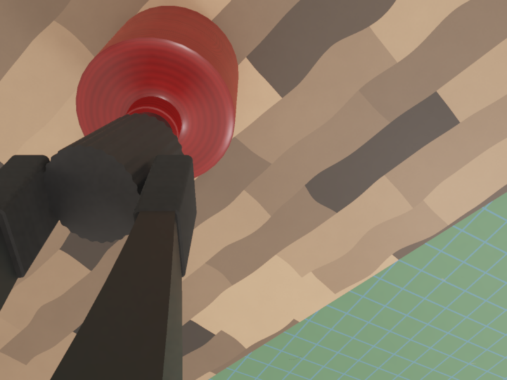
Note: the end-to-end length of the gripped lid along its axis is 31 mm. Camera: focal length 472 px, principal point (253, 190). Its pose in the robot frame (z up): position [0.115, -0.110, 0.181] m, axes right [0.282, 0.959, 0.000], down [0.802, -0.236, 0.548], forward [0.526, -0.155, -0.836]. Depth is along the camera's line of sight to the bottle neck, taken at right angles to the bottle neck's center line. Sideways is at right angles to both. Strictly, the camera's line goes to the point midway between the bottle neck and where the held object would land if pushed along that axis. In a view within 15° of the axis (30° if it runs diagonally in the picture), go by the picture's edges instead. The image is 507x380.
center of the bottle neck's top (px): (149, 134)
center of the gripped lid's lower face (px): (143, 155)
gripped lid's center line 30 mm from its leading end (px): (92, 195)
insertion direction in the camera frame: [0.00, -0.55, 0.84]
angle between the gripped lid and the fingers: 14°
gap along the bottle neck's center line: 14.9 mm
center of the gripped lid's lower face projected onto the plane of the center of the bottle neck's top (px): (152, 133)
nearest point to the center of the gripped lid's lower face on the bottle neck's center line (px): (140, 155)
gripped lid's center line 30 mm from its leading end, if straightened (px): (120, 213)

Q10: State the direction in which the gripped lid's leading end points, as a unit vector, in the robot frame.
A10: [0.21, 0.16, -0.96]

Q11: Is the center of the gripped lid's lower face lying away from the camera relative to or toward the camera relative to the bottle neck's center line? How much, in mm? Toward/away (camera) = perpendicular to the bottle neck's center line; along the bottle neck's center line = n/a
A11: toward, 0.4 mm

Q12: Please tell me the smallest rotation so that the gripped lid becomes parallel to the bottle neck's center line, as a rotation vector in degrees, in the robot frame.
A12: [-9, 12, 0]

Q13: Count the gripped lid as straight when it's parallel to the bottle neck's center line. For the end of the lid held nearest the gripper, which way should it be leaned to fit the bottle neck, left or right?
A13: right

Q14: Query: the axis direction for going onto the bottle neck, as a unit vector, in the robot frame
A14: [0.00, 0.00, -1.00]

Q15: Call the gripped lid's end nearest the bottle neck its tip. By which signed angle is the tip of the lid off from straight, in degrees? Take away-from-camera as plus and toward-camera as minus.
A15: +3°
